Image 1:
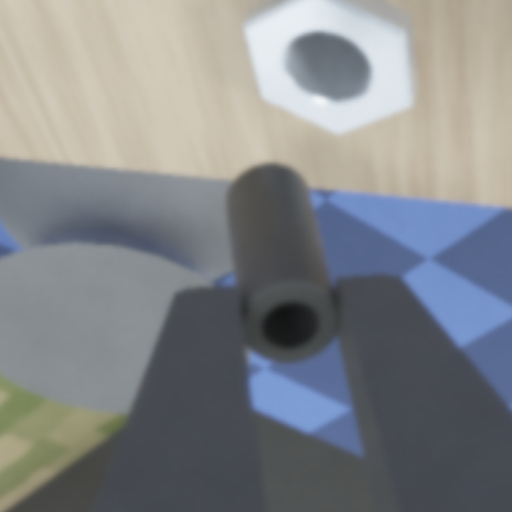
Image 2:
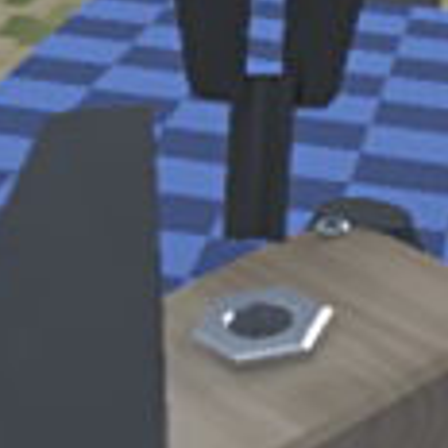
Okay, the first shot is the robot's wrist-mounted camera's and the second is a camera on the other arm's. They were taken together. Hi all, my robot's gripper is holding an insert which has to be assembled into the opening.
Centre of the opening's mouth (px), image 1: (326, 68)
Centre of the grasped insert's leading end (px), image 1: (267, 201)
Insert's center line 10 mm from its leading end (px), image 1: (279, 262)
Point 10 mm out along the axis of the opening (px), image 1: (293, 152)
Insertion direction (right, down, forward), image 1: [0.34, -0.85, 0.40]
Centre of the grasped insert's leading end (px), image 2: (253, 241)
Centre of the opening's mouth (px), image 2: (260, 319)
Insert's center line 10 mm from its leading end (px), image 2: (259, 153)
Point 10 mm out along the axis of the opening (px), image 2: (252, 247)
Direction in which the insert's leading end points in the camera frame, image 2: [-0.06, 1.00, 0.06]
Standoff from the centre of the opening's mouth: 12.9 mm
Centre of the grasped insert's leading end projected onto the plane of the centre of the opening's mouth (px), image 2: (265, 336)
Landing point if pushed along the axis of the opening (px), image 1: (310, 95)

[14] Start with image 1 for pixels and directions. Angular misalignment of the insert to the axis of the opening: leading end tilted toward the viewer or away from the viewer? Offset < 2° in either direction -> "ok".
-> Away

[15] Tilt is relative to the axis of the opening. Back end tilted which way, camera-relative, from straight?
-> Toward the camera.

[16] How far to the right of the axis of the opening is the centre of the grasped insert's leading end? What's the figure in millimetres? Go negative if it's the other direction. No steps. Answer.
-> -0.5

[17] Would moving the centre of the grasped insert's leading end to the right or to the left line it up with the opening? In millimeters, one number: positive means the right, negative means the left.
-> 0.5

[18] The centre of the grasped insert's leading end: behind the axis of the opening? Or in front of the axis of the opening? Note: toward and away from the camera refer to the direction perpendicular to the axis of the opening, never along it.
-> Behind

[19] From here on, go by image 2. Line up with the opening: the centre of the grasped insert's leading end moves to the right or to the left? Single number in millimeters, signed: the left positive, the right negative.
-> 0.3
